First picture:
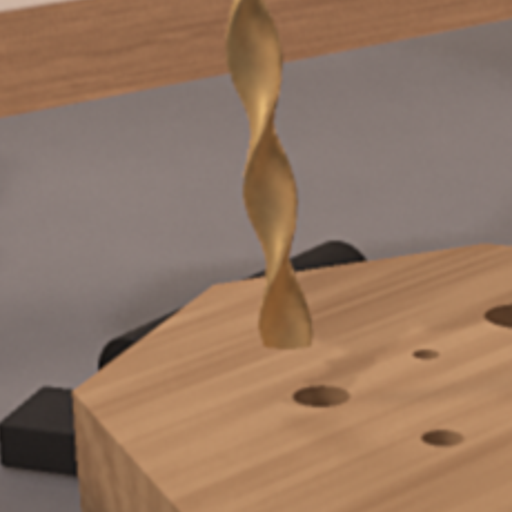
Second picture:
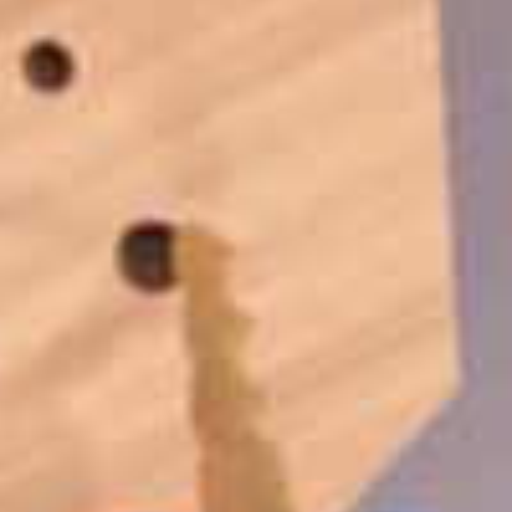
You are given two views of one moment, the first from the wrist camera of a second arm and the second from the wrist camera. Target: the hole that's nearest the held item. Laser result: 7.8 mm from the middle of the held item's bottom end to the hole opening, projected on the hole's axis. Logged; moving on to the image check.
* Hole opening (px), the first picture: (321, 396)
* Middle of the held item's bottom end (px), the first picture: (287, 345)
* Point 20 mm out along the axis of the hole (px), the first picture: (320, 222)
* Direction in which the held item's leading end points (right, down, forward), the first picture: [0.12, 0.91, 0.39]
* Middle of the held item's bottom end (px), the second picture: (208, 244)
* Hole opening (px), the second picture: (152, 257)
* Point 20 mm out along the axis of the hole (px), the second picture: (140, 324)
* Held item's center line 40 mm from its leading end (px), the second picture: (238, 450)
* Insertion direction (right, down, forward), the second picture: [-0.01, -0.37, 0.93]
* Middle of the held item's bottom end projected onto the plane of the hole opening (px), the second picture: (210, 221)
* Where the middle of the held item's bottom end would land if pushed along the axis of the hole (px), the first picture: (288, 411)
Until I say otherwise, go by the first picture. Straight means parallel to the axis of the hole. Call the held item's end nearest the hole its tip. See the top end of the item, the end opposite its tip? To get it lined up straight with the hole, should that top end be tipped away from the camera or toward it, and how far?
Toward the camera, 4 degrees.
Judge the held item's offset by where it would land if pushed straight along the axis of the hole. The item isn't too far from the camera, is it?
No, it isn't.
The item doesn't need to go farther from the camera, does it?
Yes, it does.
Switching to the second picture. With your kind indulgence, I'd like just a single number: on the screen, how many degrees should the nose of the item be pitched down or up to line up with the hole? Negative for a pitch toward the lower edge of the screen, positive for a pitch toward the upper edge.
-5°
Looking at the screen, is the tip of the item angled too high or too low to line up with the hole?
Too high
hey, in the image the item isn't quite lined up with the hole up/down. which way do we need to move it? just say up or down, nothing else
down
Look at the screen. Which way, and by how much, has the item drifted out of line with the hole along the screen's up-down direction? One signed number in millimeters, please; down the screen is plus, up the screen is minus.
-3.1 mm
